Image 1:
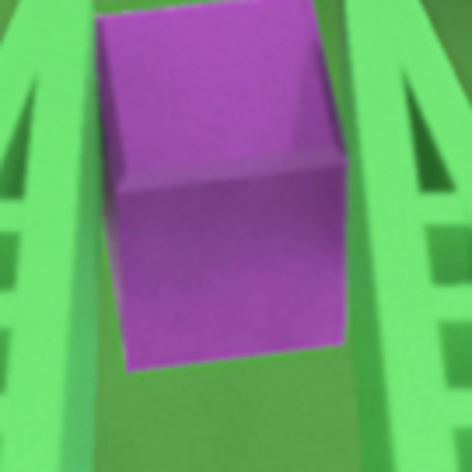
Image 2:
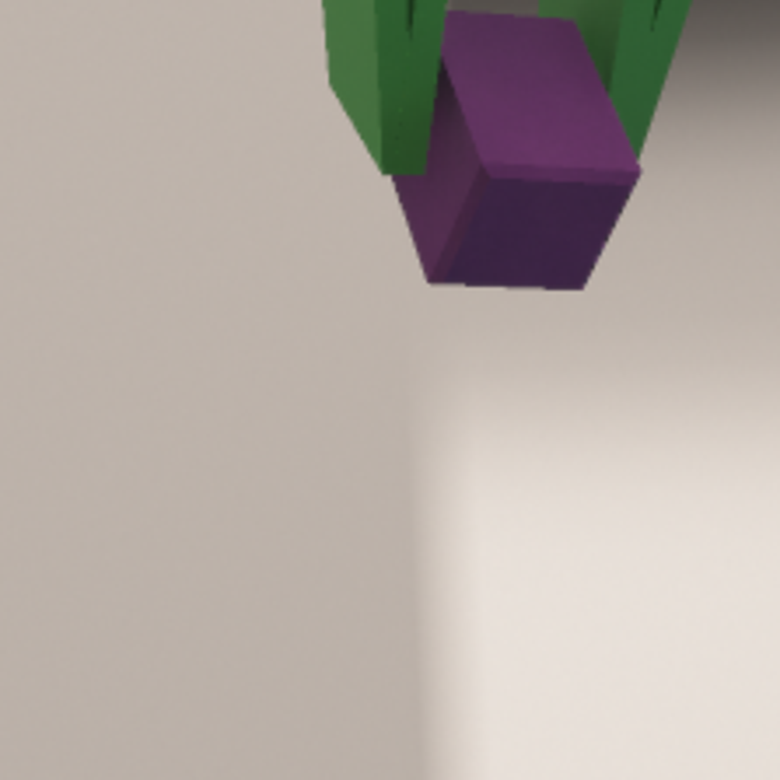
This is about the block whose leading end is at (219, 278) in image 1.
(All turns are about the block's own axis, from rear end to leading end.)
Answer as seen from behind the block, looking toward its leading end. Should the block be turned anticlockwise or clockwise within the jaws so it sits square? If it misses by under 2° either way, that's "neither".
clockwise
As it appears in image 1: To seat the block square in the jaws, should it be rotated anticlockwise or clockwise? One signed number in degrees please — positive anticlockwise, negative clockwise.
-8
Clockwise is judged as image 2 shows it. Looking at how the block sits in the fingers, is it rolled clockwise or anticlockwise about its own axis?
clockwise
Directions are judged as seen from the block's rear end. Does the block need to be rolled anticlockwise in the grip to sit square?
no
